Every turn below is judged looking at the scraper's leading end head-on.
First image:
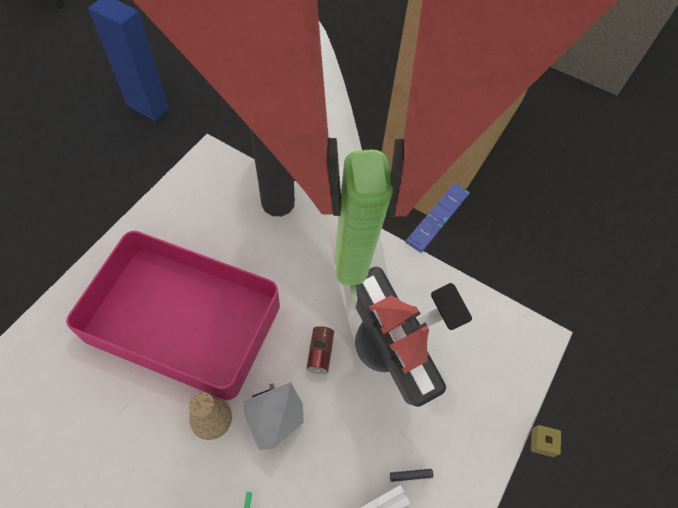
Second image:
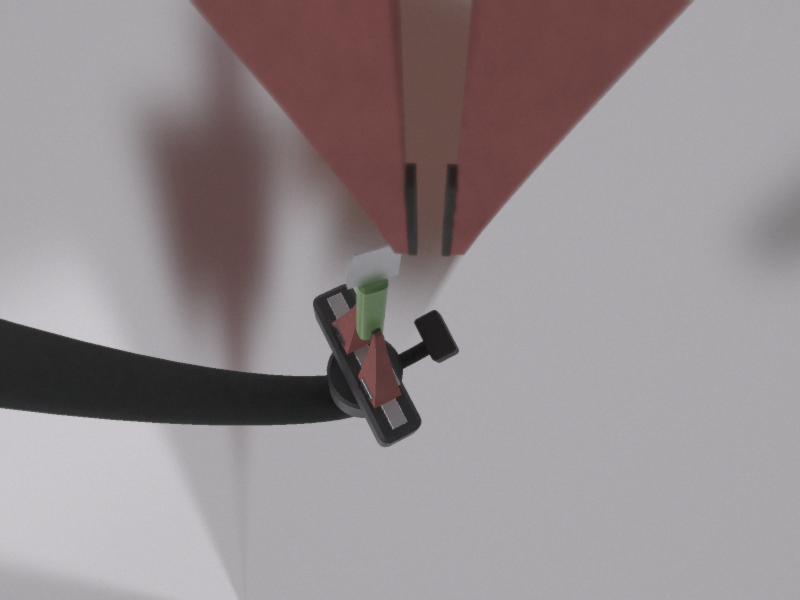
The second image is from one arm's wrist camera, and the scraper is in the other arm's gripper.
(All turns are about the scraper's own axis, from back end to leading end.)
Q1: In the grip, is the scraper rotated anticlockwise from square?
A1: no
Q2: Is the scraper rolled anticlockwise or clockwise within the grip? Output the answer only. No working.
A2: clockwise
